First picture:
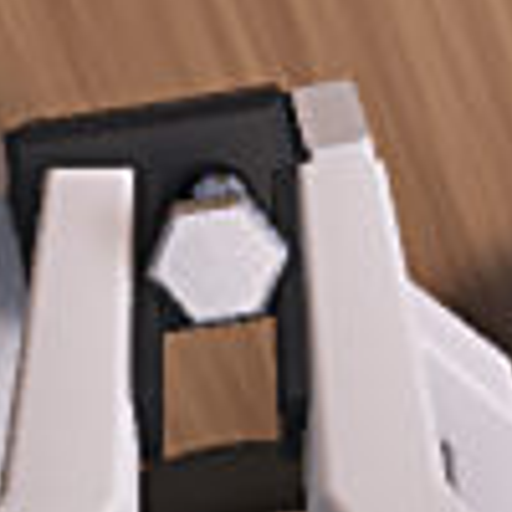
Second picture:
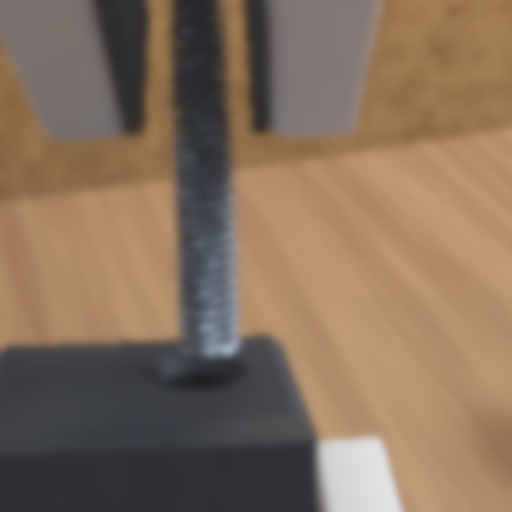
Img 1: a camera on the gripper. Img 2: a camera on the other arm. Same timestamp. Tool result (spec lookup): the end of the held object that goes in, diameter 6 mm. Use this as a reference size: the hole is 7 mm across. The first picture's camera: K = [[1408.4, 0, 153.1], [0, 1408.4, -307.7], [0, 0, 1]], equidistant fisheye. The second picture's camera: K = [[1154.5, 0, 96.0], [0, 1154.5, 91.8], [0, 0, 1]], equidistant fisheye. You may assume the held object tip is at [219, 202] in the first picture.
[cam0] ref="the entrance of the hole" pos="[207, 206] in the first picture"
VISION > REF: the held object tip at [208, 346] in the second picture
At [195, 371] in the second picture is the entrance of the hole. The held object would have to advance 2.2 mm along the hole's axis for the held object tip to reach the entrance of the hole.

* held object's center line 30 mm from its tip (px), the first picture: [218, 246]
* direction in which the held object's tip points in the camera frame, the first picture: [0.05, 0.24, 0.97]
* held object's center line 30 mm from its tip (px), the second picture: [197, 24]
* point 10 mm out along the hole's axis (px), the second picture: [192, 269]
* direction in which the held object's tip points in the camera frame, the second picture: [0.05, 0.99, 0.13]
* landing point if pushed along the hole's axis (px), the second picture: [209, 368]
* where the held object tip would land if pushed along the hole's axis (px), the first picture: [219, 200]
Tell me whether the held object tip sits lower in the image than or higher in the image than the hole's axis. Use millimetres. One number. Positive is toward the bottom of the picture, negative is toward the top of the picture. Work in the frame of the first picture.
-0.7
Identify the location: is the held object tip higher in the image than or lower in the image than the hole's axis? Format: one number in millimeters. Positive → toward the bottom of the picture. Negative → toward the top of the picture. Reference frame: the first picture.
-0.7
